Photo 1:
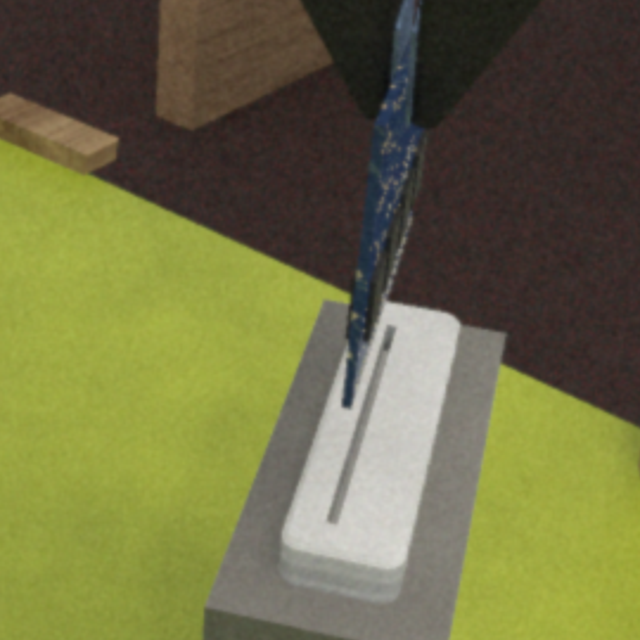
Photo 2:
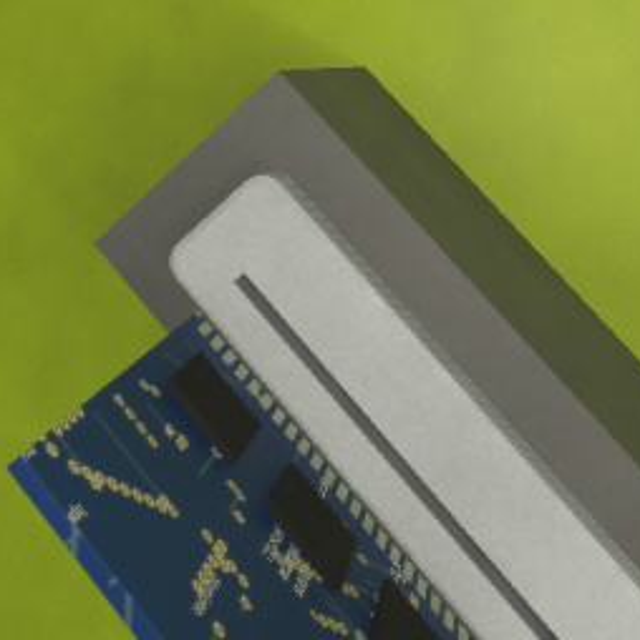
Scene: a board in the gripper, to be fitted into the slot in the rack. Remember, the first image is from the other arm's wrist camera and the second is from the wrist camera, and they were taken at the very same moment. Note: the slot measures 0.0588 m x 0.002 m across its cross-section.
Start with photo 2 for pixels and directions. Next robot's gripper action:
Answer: It's lined up and straight, so push it straight in.
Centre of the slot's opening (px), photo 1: x=364, y=415
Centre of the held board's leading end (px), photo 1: x=379, y=308
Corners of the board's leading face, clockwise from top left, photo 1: x=401, y=226, x=409, y=227, x=352, y=407, x=341, y=405
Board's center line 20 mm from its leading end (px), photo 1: x=392, y=201
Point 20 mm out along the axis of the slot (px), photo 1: x=377, y=317
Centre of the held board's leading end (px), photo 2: x=373, y=529
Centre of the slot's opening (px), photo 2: x=393, y=458
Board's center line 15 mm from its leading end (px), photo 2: x=354, y=595
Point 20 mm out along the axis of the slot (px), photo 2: x=375, y=522
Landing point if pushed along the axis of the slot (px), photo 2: x=394, y=458
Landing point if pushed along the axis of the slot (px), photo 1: x=364, y=415
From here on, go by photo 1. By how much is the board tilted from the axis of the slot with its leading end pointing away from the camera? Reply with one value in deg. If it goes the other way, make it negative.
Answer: 0
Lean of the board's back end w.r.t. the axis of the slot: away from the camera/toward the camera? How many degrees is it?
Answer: 0°
